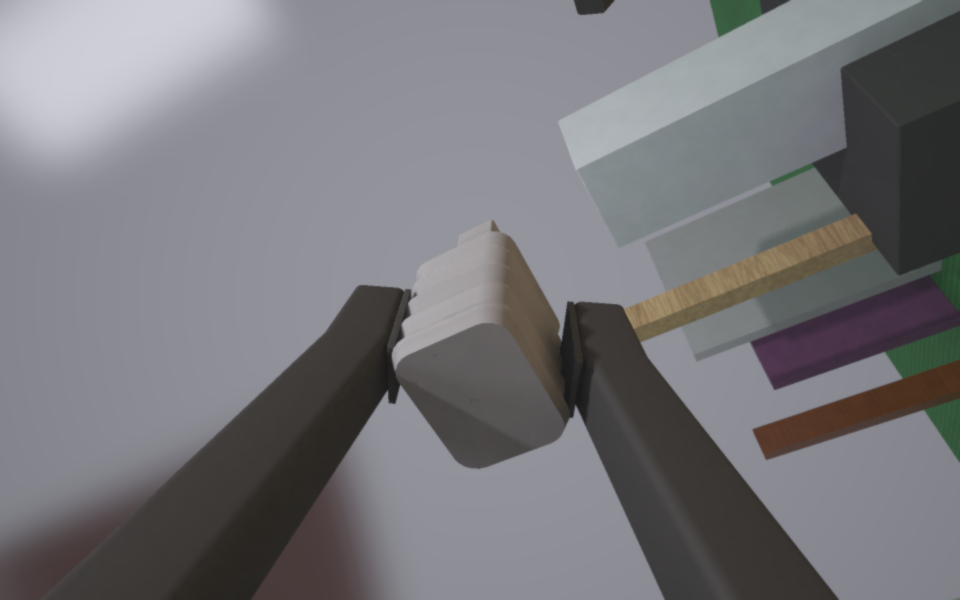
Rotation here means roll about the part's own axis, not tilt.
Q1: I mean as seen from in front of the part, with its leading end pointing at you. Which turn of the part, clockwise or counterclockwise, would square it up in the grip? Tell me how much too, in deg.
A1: counterclockwise, 32°
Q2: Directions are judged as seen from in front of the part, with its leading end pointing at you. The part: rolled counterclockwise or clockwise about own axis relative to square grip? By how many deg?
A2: clockwise, 32°
